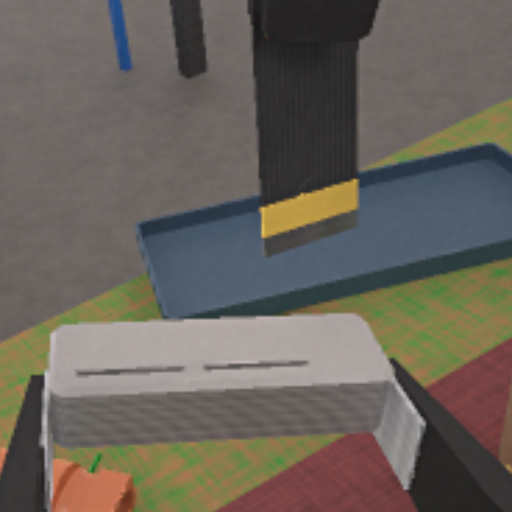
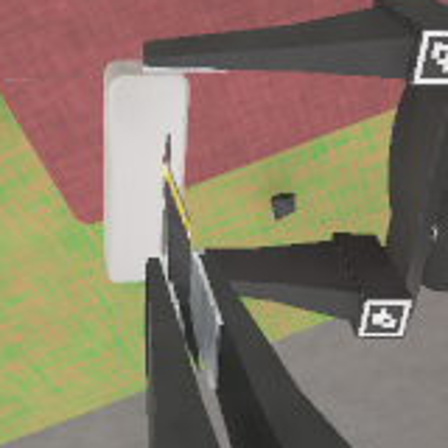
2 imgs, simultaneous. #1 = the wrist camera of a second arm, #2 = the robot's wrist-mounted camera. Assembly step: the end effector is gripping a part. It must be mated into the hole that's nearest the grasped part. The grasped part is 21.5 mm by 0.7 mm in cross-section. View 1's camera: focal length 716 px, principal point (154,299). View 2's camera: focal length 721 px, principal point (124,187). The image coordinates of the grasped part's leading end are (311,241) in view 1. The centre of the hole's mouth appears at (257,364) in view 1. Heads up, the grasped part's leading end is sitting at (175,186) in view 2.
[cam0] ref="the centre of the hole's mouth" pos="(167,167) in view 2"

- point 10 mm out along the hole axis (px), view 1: (262,326)
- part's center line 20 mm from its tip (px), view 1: (309,139)
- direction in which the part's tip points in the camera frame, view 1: [0.12, 0.88, 0.46]
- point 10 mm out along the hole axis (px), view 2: (172,182)
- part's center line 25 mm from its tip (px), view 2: (179,246)
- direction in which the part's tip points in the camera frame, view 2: [0.02, -0.58, 0.81]
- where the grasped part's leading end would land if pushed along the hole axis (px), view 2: (160,143)
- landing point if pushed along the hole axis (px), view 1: (292,354)
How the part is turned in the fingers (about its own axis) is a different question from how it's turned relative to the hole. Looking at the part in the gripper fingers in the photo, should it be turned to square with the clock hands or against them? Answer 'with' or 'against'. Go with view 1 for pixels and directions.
with
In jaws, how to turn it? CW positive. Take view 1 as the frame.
+20.9°
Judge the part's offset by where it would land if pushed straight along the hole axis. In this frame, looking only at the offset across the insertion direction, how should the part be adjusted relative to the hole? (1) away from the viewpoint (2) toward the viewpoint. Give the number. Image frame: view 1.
2
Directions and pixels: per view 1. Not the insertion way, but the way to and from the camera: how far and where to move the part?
5.1 mm closer to the camera
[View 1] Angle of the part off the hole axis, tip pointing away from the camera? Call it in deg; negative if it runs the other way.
-4.7
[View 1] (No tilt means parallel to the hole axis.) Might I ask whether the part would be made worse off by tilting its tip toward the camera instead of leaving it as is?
Yes
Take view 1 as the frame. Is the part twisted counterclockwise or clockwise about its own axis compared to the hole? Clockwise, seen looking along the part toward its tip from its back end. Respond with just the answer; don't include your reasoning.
counterclockwise
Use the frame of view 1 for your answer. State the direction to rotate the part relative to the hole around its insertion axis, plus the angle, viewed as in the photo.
clockwise, 20.4°
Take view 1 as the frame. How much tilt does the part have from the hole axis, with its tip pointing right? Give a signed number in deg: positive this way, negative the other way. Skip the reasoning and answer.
9.5
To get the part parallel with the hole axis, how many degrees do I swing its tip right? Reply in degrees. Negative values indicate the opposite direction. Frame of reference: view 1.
-9.5
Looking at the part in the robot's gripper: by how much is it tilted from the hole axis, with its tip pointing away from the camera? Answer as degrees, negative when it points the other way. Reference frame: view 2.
-4.5
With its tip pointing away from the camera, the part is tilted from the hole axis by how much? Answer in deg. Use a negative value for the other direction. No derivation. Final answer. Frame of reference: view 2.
-4.5
